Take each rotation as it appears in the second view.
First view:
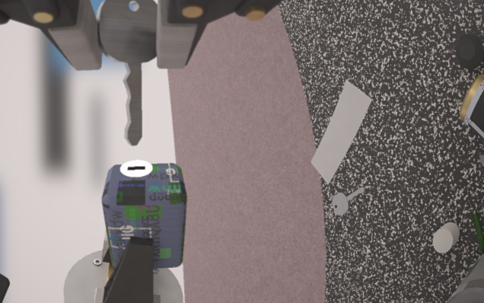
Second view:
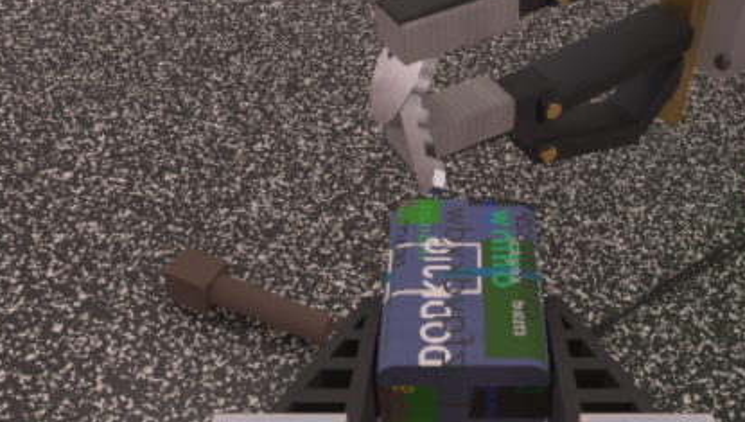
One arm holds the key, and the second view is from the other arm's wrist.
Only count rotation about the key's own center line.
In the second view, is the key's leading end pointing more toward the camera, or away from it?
toward

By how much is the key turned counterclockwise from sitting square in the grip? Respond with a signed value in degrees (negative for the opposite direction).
-31.4
